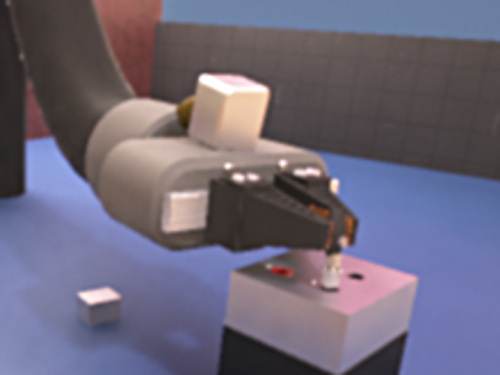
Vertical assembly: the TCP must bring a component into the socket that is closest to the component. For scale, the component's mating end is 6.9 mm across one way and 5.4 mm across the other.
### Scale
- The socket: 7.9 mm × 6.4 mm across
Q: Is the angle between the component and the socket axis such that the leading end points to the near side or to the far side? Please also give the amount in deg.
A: near side, 3 degrees
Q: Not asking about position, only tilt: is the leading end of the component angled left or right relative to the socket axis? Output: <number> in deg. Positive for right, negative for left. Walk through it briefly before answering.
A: Leading end at [329, 286]
30 mm back along its center line: [335, 217]
If it were straight, that would be at [341, 219]
The difference has a component of 5.5 px left
At about 2.53 px/mm, that's 5.5 / 2.53 = 2.2 mm
Its top leans asin(2.2 / 30) = 4° that way, so its leading end points right
So: 4
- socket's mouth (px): [328, 288]
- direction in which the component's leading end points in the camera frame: [-0.02, 0.98, 0.22]
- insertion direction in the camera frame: [-0.07, 0.95, 0.29]
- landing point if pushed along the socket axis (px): [329, 290]
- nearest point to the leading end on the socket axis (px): [329, 284]
